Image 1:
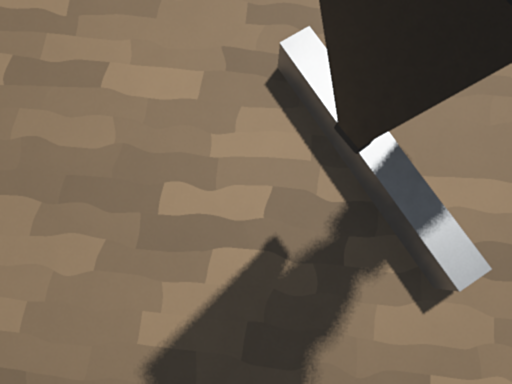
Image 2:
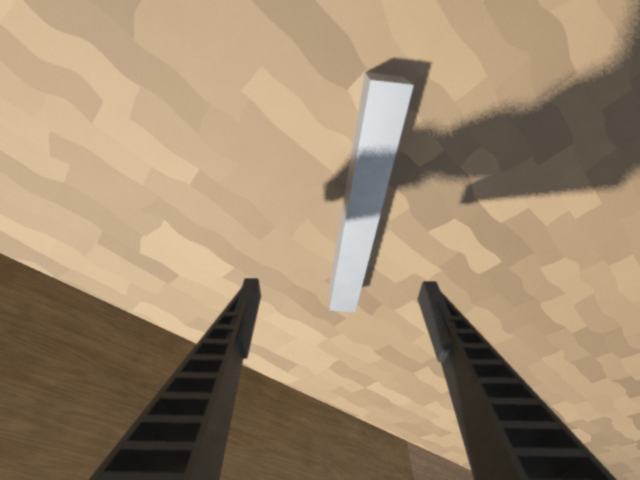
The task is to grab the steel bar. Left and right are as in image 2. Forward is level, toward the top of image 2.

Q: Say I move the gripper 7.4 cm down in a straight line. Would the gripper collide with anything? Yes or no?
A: Yes
